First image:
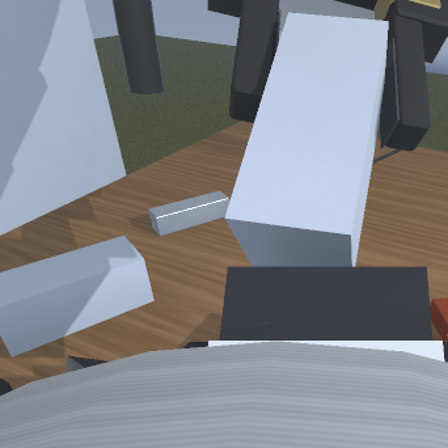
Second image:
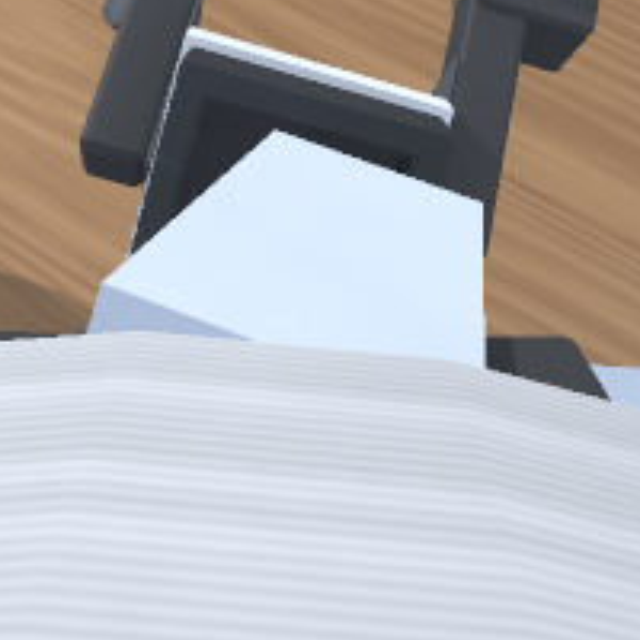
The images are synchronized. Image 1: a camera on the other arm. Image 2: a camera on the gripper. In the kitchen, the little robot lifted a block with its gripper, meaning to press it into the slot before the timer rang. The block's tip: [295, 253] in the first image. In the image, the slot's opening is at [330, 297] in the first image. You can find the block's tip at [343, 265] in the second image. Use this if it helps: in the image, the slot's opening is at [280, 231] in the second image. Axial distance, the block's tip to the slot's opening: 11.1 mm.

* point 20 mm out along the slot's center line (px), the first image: [331, 224]
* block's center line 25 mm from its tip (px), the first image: [314, 170]
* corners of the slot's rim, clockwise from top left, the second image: [205, 102], [411, 161], [351, 354], [152, 299]
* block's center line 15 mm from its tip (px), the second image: [328, 300]
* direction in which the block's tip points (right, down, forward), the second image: [0.17, -0.16, 0.97]
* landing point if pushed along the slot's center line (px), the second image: [341, 239]
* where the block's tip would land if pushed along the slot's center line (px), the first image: [293, 295]

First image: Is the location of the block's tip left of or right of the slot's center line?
left

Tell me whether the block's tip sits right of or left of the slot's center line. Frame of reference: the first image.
left

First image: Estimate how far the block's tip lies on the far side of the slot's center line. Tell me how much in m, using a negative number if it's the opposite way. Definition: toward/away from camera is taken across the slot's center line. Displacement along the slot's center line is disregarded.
-0.0006

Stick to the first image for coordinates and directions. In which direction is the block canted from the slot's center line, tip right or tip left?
left

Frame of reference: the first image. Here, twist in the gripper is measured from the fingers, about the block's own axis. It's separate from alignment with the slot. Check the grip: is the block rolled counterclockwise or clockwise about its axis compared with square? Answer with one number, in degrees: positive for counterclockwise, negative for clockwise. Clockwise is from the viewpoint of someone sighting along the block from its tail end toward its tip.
-18

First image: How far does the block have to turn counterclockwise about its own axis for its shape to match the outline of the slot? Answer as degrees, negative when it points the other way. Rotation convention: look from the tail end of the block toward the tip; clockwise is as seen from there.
2

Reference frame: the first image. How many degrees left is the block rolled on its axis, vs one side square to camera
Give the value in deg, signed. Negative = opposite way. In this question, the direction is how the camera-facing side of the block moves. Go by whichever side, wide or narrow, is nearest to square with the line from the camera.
13

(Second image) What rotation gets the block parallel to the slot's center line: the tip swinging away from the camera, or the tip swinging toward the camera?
toward

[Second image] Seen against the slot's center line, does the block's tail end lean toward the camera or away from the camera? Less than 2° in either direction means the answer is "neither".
toward
